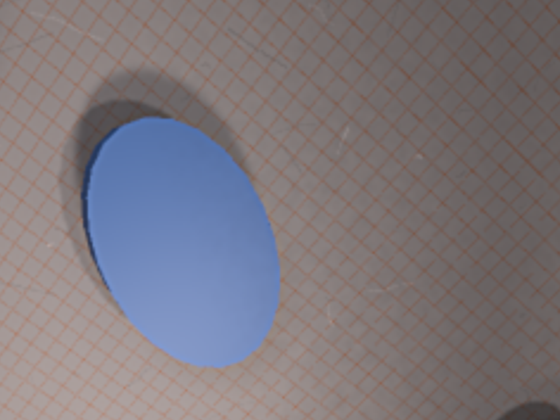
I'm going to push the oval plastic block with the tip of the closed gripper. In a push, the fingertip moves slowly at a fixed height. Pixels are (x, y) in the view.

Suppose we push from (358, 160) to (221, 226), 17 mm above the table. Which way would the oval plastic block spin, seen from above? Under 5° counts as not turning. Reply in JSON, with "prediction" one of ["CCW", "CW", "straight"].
{"prediction": "straight"}
